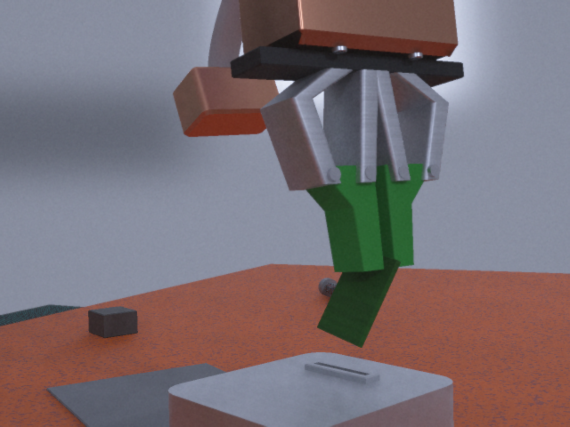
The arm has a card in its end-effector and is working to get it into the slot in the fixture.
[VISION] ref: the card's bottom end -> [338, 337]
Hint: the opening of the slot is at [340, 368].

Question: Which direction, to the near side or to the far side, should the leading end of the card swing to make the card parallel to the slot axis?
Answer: far side

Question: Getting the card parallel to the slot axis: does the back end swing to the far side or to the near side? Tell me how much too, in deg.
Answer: 13 deg to the near side

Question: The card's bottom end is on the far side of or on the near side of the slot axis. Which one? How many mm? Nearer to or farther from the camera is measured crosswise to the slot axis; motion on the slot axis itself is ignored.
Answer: 1 mm to the near side

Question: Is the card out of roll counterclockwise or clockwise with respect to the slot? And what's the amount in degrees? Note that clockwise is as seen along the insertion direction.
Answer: 9 deg clockwise

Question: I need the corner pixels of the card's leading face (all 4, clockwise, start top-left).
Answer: [316, 327], [357, 346], [361, 348], [320, 329]

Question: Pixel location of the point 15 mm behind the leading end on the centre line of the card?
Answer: [356, 298]

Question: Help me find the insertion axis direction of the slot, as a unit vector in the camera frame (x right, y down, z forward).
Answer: [0.02, 1.00, 0.04]

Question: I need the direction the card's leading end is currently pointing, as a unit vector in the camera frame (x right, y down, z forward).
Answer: [-0.43, 0.89, -0.13]

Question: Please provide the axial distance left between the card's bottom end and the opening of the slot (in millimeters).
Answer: 11

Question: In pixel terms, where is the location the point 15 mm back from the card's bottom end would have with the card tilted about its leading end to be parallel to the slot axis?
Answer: [337, 294]

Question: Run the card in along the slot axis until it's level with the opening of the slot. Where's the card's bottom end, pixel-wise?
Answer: [338, 369]
